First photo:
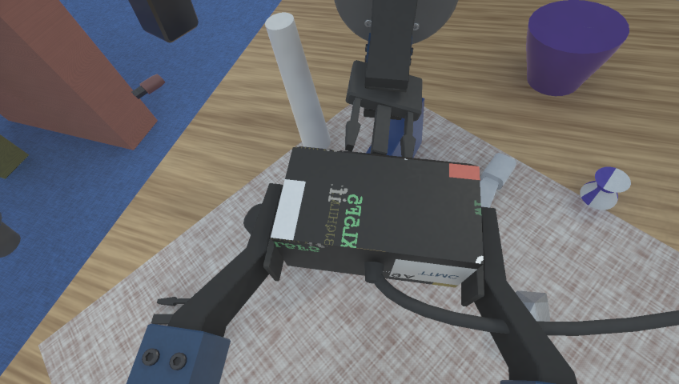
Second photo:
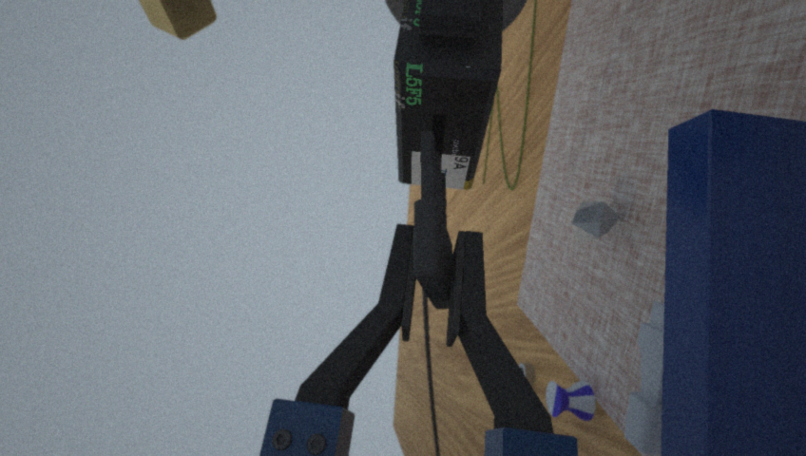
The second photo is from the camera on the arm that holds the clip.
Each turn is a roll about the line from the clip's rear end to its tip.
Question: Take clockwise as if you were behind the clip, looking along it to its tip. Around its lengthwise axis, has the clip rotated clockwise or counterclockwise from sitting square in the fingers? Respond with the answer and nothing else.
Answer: counterclockwise
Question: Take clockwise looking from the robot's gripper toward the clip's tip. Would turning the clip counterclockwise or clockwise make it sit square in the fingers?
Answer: clockwise
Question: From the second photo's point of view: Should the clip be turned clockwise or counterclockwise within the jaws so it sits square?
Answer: clockwise
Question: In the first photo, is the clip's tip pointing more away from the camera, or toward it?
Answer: toward
